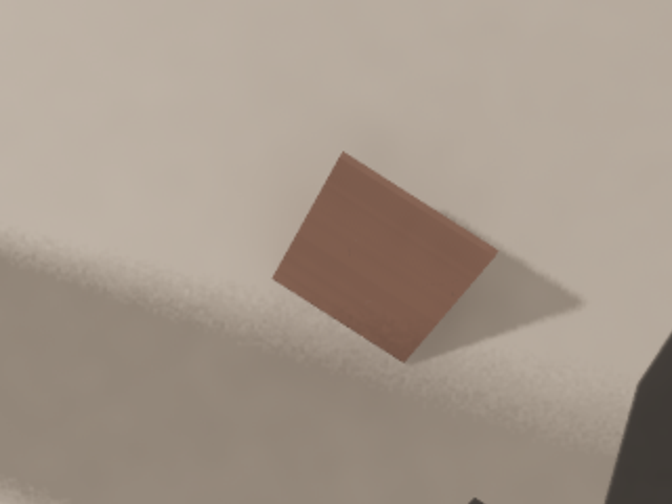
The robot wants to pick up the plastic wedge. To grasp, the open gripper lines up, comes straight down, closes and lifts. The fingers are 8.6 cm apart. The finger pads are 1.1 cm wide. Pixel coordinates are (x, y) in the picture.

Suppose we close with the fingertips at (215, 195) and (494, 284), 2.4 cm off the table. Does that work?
Yes
